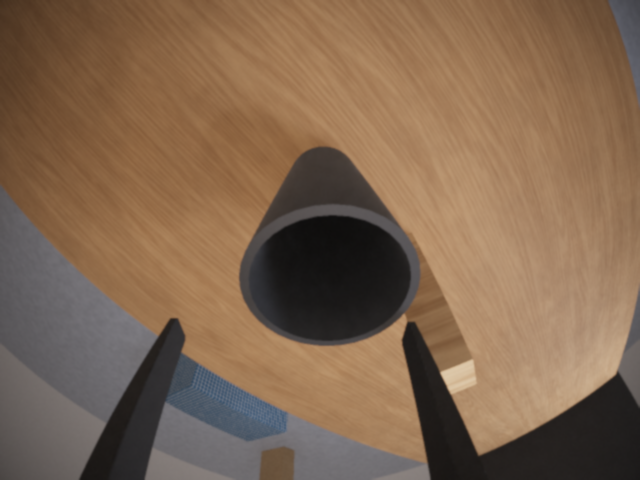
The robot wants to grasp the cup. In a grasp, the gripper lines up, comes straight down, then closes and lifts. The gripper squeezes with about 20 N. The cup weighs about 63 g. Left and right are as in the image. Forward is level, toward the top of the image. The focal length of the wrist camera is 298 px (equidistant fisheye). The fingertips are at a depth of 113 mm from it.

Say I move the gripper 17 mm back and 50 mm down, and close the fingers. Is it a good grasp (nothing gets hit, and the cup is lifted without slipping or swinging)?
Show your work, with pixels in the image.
Open fingertips: (218, 284) and (379, 285)
Their height above the table: 66 mm
Way in: clear.
The fingers overlap it by 48 mm from their tips.
They only catch its edge, so the first finger pushes it aside.
Answer: No.
